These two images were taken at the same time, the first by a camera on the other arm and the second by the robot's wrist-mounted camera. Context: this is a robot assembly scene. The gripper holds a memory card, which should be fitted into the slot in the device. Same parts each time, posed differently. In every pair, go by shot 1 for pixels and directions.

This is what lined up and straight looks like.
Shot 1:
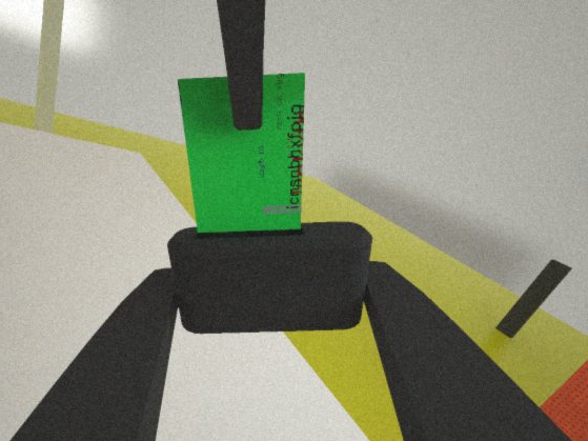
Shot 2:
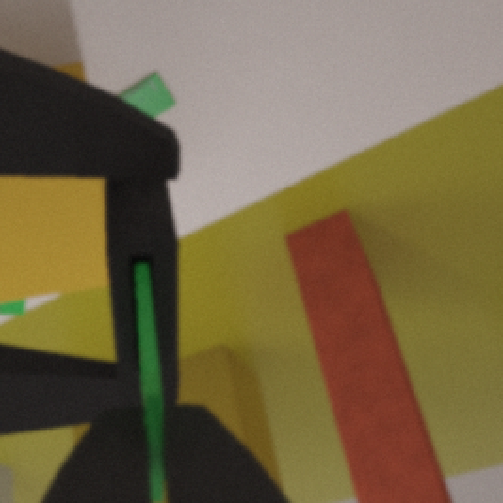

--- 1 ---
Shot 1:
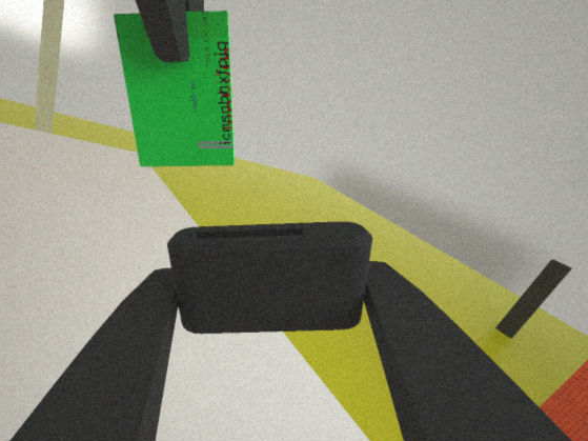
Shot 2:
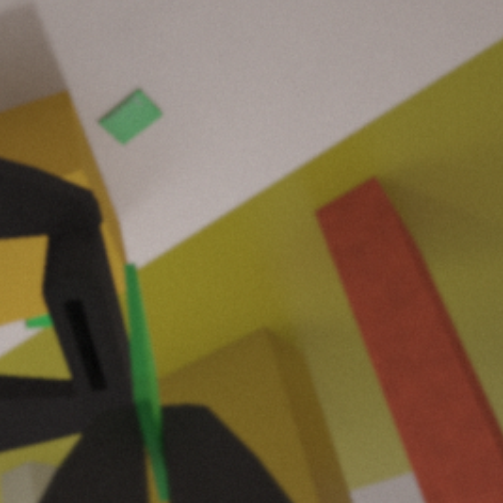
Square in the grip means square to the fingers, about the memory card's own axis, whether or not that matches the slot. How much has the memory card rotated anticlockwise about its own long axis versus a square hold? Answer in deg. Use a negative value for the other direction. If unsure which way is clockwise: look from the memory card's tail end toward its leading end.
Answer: 7
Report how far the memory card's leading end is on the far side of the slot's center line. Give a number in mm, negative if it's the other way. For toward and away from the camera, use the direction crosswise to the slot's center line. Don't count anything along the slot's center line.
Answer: 15.8
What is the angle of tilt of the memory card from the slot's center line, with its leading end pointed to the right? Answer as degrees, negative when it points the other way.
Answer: -1
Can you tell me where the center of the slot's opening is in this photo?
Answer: (249, 233)
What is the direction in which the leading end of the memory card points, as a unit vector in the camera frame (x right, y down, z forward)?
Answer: [0.02, 0.88, 0.47]

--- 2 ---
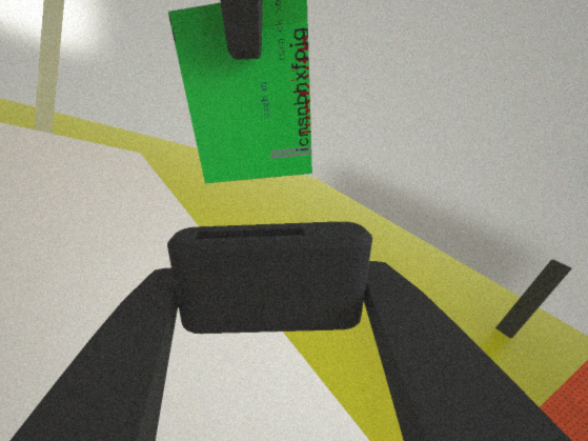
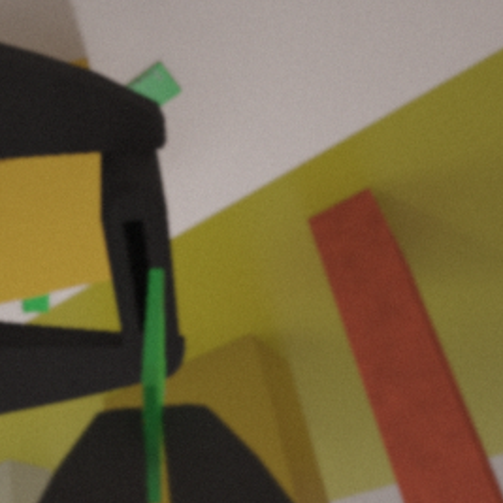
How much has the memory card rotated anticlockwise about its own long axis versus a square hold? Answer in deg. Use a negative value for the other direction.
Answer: 0
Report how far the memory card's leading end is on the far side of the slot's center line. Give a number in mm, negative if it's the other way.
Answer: 2.2
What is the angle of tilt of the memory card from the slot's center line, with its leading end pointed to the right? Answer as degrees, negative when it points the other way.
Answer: 5
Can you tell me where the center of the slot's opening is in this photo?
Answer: (249, 233)
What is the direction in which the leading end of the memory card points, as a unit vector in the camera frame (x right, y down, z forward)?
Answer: [0.13, 0.83, 0.55]

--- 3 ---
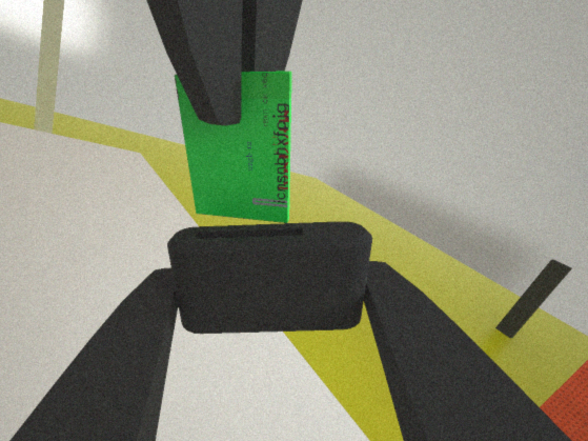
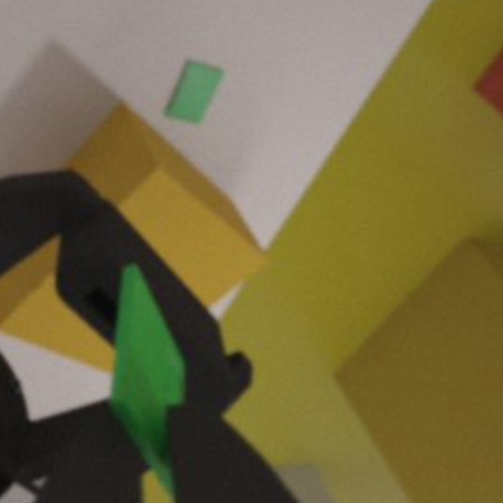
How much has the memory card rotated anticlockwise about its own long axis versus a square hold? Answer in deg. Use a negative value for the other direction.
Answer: 20
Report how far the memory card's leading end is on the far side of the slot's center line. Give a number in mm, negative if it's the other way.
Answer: 6.3
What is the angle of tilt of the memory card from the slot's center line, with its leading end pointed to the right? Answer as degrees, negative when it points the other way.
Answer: 1
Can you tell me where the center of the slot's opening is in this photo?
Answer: (249, 233)
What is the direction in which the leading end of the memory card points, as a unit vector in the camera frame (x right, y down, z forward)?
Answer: [0.05, 0.83, 0.56]

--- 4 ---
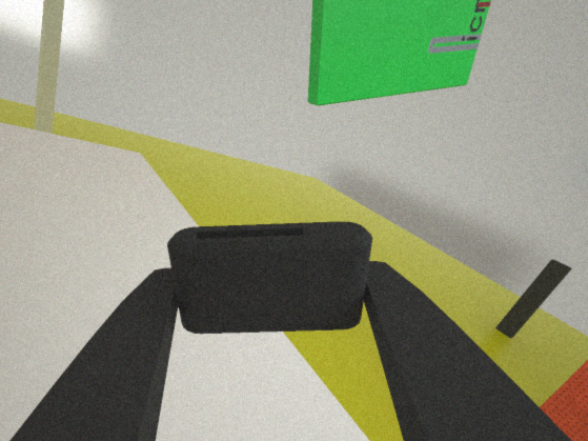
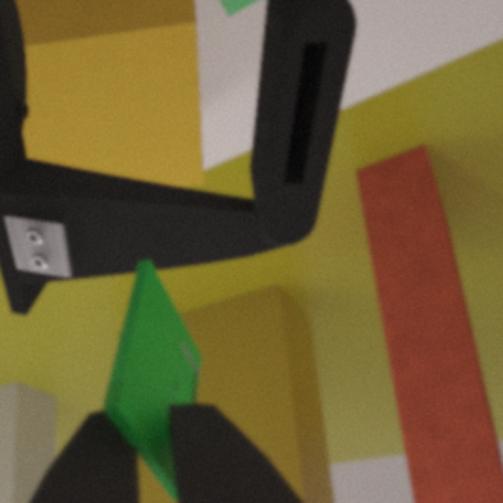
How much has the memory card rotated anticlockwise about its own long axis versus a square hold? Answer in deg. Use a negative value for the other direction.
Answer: 23
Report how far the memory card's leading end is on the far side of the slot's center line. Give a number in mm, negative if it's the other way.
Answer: -20.9
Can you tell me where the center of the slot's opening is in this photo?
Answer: (249, 233)
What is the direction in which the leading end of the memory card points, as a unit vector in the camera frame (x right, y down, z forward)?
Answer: [0.04, 0.83, 0.56]

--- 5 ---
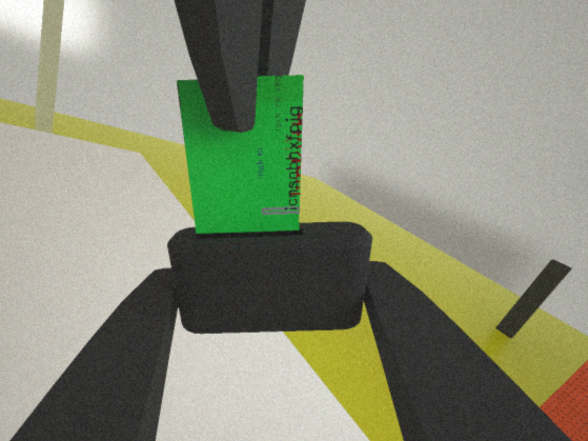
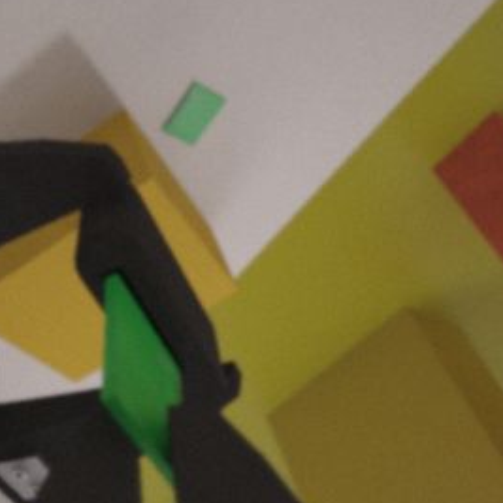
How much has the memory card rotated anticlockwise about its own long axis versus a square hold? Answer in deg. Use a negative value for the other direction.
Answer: 26
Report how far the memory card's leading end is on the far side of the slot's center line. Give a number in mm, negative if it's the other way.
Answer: 0.0
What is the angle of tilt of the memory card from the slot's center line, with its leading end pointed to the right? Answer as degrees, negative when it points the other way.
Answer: 0
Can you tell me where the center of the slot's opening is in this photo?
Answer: (249, 233)
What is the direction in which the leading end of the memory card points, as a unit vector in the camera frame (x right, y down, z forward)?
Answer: [0.04, 0.88, 0.47]
